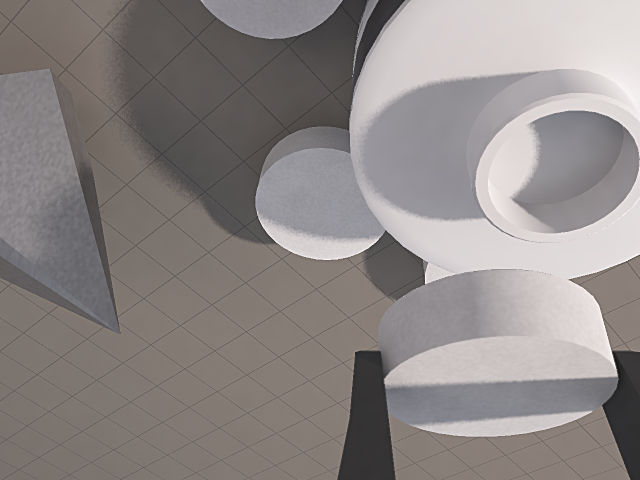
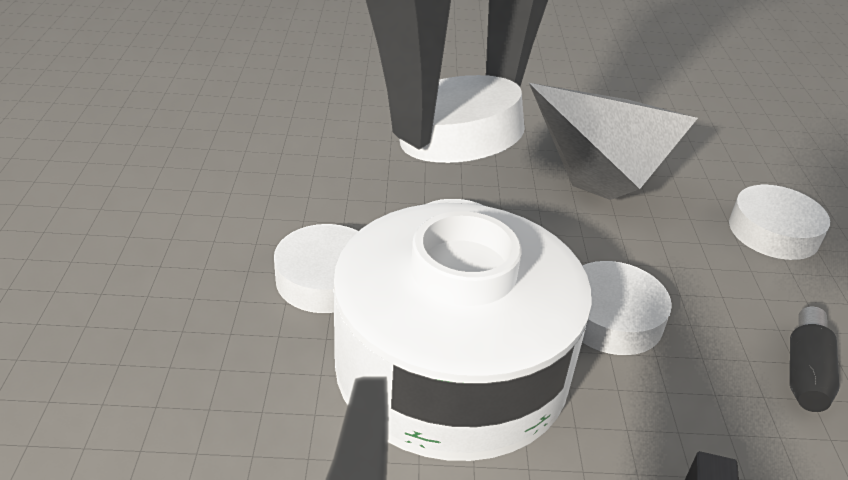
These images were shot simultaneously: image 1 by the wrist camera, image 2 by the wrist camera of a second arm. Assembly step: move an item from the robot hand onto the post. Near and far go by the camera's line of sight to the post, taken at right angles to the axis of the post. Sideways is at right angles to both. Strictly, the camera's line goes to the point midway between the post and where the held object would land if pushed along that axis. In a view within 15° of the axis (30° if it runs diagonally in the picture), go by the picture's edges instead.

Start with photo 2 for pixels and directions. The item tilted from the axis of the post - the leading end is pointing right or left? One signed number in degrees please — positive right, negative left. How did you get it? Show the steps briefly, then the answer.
Leading end at [461, 135]
10 mm back along its center line: [457, 103]
If it were straight, that would be at [465, 104]
The difference has a component of 7.4 px left
At about 3.49 px/mm, that's 7.4 / 3.49 = 2.1 mm
Its tail end leans asin(2.1 / 10) = 12° that way, so its leading end points right
Answer: 12
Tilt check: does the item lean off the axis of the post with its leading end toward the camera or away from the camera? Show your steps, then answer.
Leading end at [461, 135]
10 mm back along its center line: [457, 103]
If it were straight, that would be at [465, 104]
The difference has a component of 1.8 px away from the camera
At about 1.7 px/mm, that's 1.8 / 1.7 = 1.1 mm
Its tail end leans asin(1.1 / 10) = 6° that way, so its leading end points toward the camera
Answer: Toward
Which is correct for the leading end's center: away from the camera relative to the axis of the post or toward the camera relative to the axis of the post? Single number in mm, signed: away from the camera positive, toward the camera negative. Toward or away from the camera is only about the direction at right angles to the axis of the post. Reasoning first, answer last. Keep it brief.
Photo 2: leading end at [461, 135], post at [467, 242]
Photo 1: leading end at [485, 330], post at [562, 176]
Let g be the gap along the axis, d the offset away from photo 2's camera, and s the offset to the right in photo 2
s ≈ -5.2 mm
In photo 2 it looks 31.2 mm out along the axis: 0.78 g + 0.62 d + 0.01 s = 31.2
In photo 1 it looks -20.3 mm across the axis (right is positive): -0.99 d - 0.11 s = -20.3
Solving: g = 23.3 mm, d = 21.1 mm
Answer: 21.1
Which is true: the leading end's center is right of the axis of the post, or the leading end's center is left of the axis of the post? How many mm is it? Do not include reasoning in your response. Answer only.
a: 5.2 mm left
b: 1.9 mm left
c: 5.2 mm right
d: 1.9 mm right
a
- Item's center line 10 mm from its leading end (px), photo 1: [493, 384]
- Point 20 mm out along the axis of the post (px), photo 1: [590, 246]
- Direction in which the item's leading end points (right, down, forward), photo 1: [0.03, -0.79, 0.61]
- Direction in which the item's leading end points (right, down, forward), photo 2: [0.14, 0.84, 0.52]
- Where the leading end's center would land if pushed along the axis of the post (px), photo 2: [455, 199]
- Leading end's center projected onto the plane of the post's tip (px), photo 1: [470, 244]
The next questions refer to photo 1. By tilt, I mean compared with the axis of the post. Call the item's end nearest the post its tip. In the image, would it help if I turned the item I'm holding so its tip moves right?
No
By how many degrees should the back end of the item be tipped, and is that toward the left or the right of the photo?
3°, toward the right.
